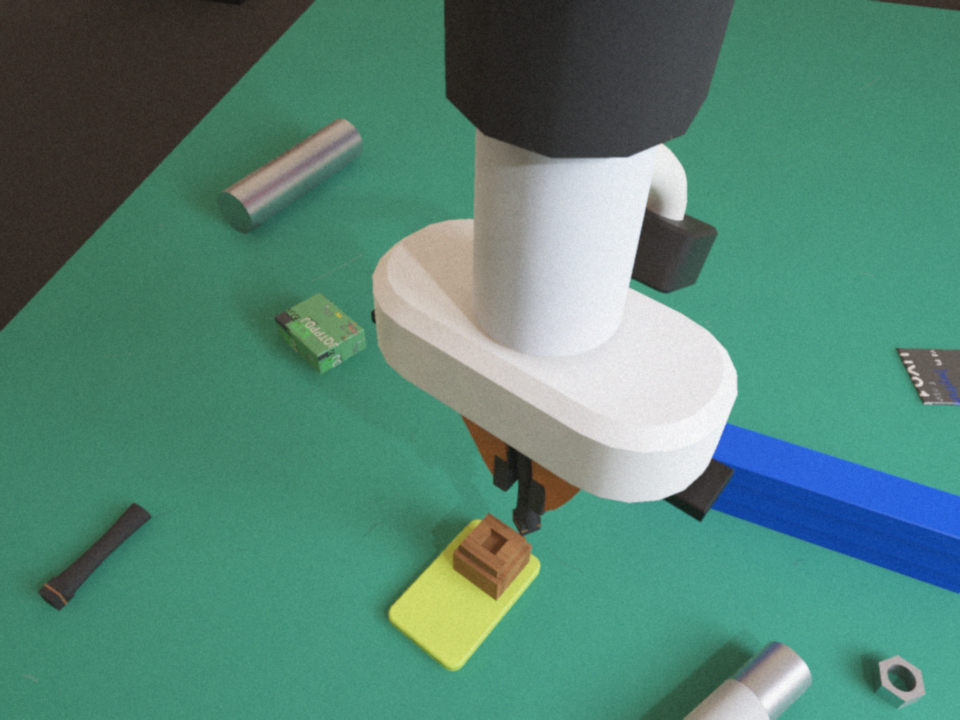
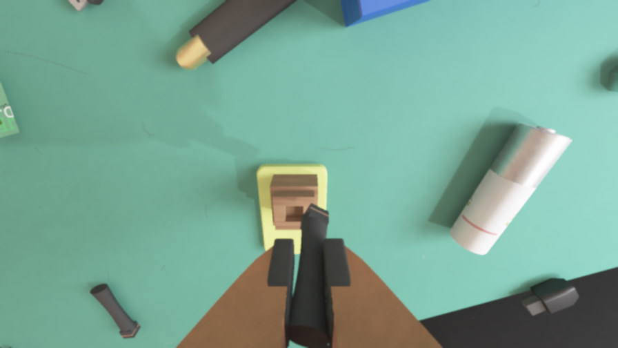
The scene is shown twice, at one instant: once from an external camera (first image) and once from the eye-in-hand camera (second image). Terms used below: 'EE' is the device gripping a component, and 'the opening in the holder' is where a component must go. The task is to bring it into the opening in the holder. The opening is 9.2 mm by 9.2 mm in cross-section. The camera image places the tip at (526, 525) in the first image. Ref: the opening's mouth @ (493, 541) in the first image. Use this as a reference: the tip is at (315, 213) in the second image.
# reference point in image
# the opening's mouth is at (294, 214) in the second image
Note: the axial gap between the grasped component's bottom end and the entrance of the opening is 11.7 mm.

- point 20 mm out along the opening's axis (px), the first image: (494, 515)
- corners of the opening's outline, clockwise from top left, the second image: (284, 206), (303, 206), (303, 221), (285, 221)

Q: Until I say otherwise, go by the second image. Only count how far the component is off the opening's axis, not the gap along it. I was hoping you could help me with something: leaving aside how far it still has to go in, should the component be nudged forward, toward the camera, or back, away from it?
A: back

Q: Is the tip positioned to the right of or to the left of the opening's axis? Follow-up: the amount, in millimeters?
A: 9.6 mm right
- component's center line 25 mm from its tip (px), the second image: (312, 257)
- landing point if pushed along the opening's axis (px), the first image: (524, 540)
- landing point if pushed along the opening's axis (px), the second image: (314, 199)
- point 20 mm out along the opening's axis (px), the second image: (291, 242)

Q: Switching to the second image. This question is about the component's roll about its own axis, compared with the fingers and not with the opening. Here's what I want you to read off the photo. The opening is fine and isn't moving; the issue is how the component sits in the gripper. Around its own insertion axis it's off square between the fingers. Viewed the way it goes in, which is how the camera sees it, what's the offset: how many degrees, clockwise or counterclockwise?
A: 28 degrees clockwise

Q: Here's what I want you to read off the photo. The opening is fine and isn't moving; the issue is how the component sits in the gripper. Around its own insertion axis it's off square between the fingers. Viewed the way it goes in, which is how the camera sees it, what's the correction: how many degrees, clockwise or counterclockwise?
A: 28 degrees counterclockwise
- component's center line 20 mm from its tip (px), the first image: (527, 496)

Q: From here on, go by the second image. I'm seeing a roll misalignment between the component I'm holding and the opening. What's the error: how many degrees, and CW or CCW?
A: 28° CW

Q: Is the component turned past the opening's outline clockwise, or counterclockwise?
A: clockwise
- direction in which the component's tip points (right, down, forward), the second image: [0.06, -0.45, 0.89]

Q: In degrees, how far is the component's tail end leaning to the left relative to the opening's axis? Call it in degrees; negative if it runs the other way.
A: +4

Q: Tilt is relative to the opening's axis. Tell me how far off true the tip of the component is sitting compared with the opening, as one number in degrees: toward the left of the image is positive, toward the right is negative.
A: -4°

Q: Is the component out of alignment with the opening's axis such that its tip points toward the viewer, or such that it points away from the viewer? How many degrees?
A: 1° toward

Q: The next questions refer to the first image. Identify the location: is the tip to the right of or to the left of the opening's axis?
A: right

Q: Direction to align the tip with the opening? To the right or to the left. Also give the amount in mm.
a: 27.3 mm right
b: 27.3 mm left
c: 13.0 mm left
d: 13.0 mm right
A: c

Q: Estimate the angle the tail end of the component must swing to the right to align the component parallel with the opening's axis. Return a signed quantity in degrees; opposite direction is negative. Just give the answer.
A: +3

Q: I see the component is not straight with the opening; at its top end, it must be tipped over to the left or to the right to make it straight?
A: It must be tipped to the right.

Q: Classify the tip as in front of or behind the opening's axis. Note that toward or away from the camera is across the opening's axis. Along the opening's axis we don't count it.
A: behind

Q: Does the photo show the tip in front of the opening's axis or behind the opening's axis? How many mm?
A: 2.0 mm behind
